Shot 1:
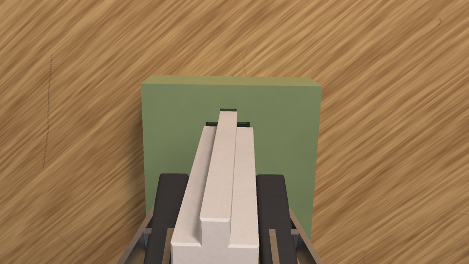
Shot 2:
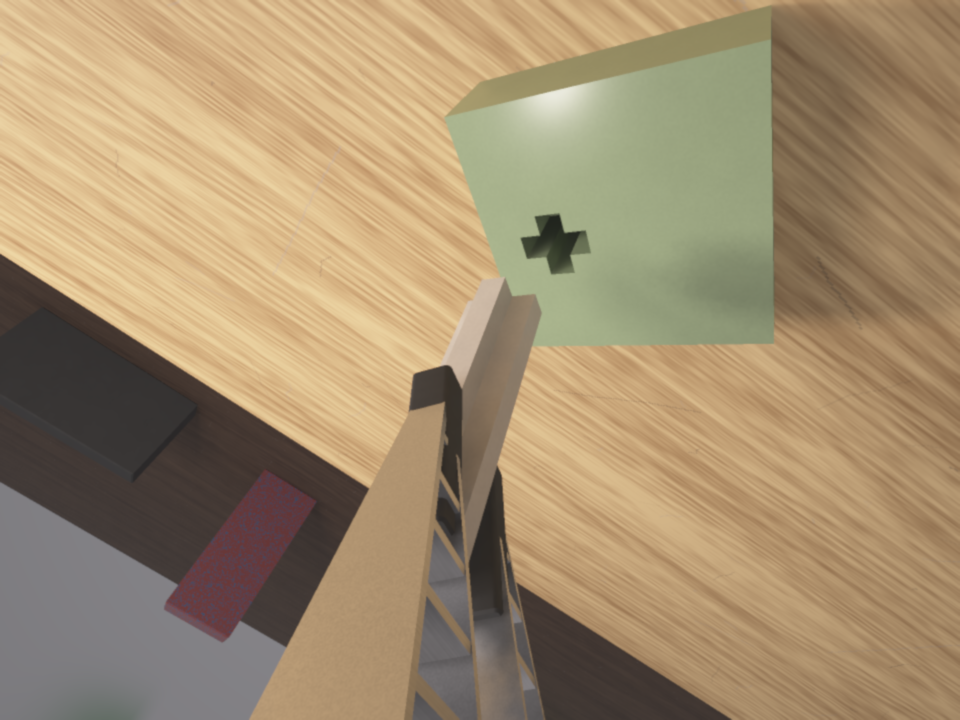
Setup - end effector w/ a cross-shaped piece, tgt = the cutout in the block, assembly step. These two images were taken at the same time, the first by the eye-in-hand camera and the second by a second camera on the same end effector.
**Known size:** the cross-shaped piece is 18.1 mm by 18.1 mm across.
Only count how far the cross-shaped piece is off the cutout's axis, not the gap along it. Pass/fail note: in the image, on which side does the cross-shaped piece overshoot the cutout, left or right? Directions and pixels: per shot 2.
Left
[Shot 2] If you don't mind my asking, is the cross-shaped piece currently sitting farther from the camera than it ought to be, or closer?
farther
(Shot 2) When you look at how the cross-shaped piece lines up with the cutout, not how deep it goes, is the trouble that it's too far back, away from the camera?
Yes
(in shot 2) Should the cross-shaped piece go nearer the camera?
Yes
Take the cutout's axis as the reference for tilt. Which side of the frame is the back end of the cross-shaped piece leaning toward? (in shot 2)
Right
